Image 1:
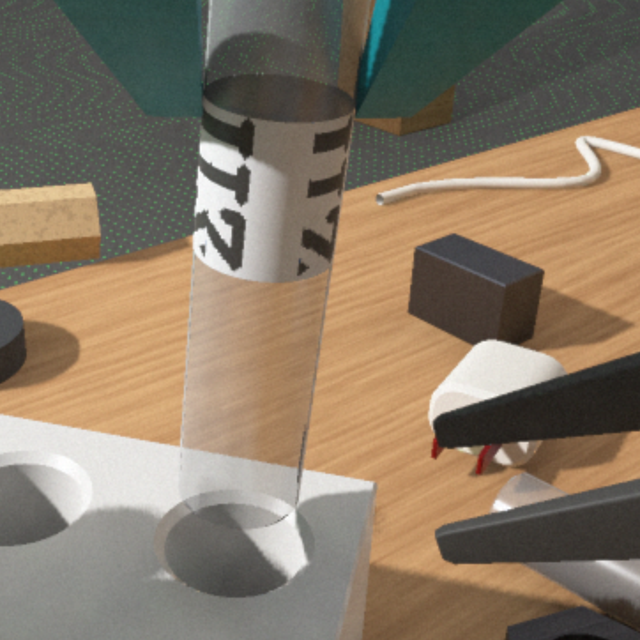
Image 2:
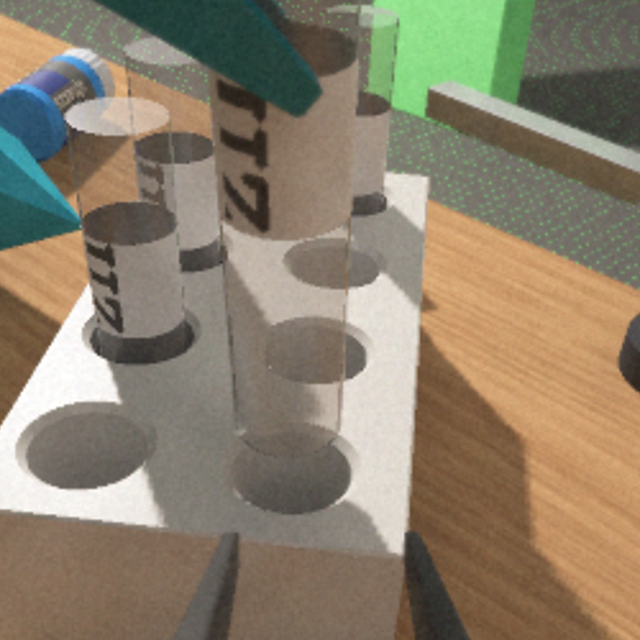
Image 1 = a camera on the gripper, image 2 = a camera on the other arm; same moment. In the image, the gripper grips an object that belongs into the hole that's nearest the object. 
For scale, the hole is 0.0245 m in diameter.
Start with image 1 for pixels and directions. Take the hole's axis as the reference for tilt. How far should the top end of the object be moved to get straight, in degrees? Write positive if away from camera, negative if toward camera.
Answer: +2°

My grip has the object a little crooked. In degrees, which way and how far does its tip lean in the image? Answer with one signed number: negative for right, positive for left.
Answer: 4°

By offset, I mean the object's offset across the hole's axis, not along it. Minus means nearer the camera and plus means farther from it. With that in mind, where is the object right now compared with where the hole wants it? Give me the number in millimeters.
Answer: -1.0 mm

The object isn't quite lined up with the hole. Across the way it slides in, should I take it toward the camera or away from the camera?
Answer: away

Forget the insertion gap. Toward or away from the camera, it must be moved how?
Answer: Away from the camera
